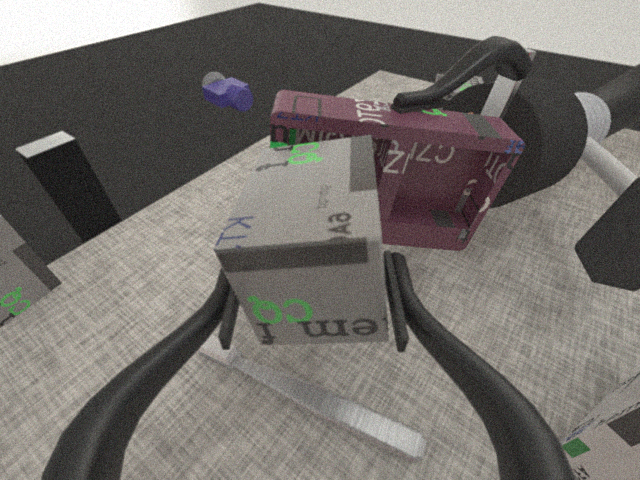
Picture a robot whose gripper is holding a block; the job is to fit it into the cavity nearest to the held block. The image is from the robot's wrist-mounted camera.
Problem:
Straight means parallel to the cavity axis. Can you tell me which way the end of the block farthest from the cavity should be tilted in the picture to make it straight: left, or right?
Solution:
Right
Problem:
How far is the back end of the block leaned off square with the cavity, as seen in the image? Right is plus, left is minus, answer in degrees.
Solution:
-4°
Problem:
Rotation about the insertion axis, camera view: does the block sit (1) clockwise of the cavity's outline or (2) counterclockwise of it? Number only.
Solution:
2
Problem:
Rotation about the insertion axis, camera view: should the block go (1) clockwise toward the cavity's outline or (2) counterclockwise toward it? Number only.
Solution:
1
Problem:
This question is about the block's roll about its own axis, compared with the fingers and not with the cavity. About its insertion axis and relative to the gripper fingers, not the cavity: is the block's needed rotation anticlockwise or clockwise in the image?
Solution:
clockwise
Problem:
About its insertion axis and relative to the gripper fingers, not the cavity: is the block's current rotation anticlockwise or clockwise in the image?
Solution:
anticlockwise
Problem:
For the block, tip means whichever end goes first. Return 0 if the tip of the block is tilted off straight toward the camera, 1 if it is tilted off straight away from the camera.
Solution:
1
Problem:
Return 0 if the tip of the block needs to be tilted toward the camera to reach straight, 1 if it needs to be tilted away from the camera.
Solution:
0
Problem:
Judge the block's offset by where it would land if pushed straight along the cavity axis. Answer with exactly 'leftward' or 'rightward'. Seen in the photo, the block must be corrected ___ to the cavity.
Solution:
rightward
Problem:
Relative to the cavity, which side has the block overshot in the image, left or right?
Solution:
Left
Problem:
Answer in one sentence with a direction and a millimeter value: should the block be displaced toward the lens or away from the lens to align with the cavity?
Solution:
It should be displaced 2 mm away from the lens.
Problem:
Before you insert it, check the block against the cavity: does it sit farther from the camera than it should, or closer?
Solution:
Closer
